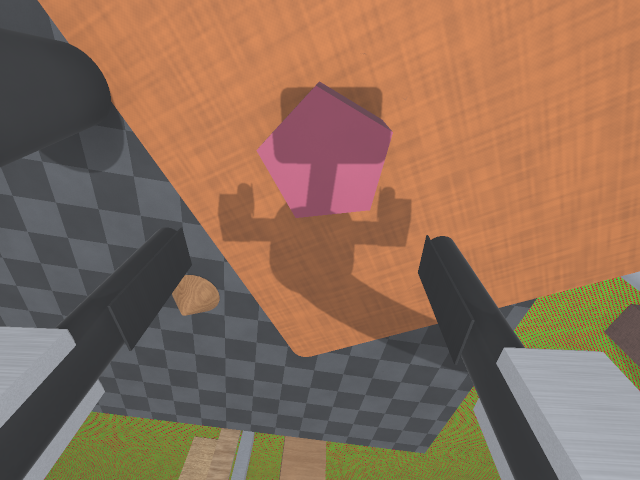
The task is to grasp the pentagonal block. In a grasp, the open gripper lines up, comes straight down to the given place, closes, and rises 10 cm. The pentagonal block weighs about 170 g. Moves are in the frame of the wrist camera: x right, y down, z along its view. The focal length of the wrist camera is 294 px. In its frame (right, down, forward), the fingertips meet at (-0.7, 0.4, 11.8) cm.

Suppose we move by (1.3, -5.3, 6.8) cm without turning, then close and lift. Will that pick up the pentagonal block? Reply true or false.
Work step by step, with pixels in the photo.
Open fingertips: (255, 161) and (404, 165)
Their height above the table: 3.7 cm
Way in: clear.
The fingers overlap it by 0.7 cm from their tips.
Width at the pads: 7.6 cm
Once gripped, the pads press on it about 20° from head-on.
Weight: about 170 g
Center of mass: (326, 154), 0.3 cm horizontally from the middle of where it's gripped
The pads can hold that.
Answer: true

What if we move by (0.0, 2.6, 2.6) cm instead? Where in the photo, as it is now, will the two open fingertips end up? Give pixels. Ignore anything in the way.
(210, 298) and (403, 306)

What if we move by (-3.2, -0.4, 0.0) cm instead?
(109, 237) and (341, 244)

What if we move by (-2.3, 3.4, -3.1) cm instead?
(63, 362) and (378, 376)
